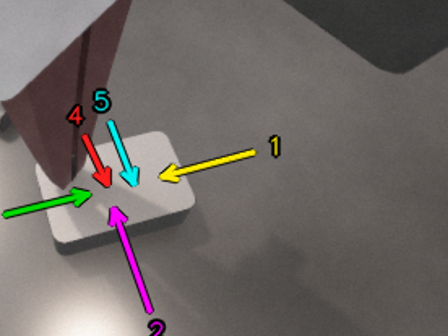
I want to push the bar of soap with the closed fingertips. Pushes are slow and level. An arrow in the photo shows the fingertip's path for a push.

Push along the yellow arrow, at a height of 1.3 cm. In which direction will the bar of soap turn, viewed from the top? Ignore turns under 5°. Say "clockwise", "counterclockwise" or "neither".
neither
